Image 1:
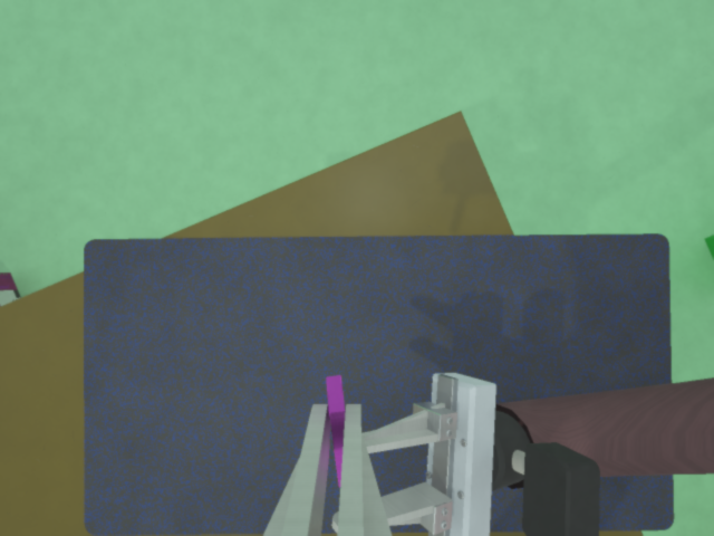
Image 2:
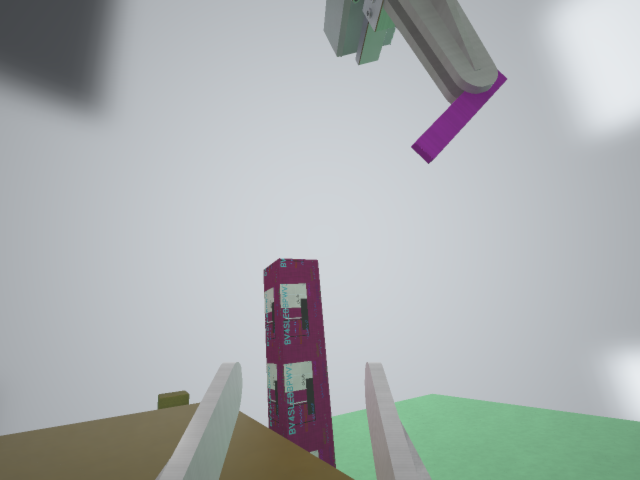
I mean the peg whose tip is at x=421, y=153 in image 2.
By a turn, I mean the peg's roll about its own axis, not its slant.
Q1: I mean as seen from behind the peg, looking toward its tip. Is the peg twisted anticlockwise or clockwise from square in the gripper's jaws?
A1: Anticlockwise
